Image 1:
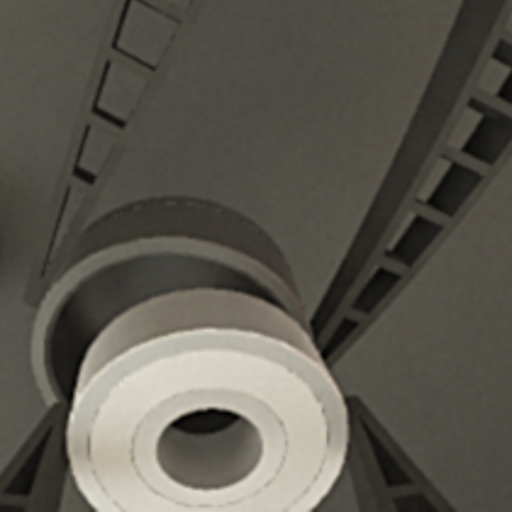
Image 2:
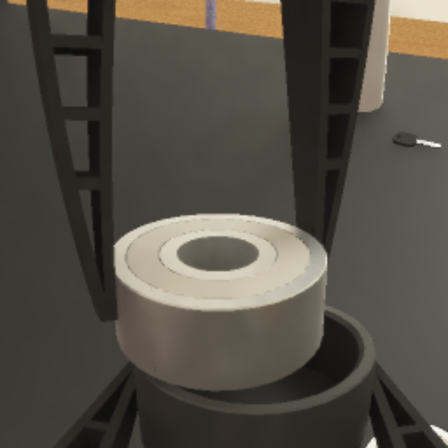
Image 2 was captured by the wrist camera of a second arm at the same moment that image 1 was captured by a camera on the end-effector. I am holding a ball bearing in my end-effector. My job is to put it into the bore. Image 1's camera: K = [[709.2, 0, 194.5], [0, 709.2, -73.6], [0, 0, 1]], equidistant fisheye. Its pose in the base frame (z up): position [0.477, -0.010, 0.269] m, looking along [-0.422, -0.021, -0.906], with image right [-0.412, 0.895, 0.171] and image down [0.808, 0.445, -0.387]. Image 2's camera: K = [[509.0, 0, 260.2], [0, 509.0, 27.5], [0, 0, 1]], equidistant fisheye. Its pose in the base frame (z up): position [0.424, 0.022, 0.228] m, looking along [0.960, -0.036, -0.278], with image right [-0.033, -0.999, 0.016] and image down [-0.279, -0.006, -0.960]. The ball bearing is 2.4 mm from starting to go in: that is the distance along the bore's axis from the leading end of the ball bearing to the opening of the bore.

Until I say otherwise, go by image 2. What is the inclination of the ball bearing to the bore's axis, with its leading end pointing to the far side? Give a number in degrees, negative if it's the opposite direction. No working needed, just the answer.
6
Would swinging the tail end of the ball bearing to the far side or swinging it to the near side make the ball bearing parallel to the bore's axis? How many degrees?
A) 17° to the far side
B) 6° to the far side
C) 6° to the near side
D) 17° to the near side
B
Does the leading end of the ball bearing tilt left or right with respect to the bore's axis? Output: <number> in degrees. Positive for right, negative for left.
1
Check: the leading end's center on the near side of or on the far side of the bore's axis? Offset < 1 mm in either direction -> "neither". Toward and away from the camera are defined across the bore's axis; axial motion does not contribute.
far side
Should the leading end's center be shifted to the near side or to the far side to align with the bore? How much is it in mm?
near side, 2.9 mm
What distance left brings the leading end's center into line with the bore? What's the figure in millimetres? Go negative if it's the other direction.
-7.5
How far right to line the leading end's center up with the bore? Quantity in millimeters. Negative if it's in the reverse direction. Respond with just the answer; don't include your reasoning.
7.5
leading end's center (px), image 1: (202, 397)
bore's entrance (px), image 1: (171, 365)
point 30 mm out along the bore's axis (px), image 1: (165, 464)
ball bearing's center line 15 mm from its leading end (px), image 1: (208, 439)
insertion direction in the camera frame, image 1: [0.00, 0.08, 1.00]
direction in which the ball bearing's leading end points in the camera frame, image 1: [-0.05, 0.16, 0.99]
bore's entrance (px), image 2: (254, 341)
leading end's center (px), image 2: (219, 326)
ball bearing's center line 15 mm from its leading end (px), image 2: (218, 268)
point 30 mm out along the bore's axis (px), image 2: (256, 213)
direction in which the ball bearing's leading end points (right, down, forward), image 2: [-0.01, 1.00, 0.01]
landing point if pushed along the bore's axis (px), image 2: (219, 335)
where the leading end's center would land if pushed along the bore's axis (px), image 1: (202, 391)
